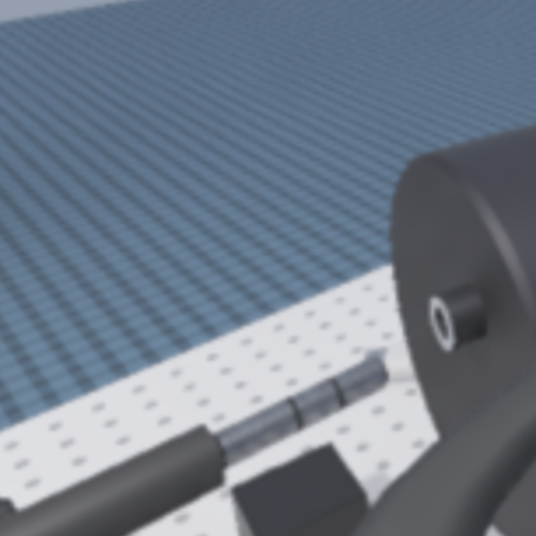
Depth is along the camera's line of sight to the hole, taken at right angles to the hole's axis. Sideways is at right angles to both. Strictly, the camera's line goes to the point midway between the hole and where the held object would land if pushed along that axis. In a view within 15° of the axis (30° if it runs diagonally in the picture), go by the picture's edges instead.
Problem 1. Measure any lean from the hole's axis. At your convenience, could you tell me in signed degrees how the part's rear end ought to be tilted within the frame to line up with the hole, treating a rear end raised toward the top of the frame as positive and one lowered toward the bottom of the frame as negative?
+5°
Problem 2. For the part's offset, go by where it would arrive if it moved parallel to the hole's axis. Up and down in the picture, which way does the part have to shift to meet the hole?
Up
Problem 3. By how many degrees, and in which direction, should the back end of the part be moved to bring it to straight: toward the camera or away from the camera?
8°, away from the camera
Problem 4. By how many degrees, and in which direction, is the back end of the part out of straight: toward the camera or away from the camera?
8°, toward the camera
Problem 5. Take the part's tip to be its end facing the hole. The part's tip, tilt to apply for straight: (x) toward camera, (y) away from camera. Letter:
x
